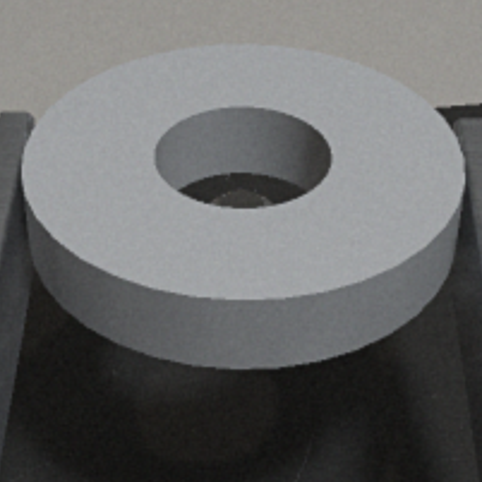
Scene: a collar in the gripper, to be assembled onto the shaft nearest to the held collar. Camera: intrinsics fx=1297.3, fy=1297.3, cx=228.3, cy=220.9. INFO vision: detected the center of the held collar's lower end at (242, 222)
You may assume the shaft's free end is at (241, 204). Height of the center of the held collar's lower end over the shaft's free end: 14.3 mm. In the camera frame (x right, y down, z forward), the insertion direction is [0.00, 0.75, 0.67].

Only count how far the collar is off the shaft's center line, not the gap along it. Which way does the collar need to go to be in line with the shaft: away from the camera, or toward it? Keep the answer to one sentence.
It needs to go away from the camera.
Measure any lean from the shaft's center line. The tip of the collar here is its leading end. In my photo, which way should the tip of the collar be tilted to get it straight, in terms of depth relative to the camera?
Away from the camera
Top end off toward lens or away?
away
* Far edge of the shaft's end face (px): (241, 189)
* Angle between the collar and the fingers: 96.3°
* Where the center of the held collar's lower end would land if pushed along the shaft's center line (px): (241, 305)
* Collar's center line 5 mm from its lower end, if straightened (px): (242, 191)
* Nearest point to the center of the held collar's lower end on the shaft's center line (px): (242, 123)
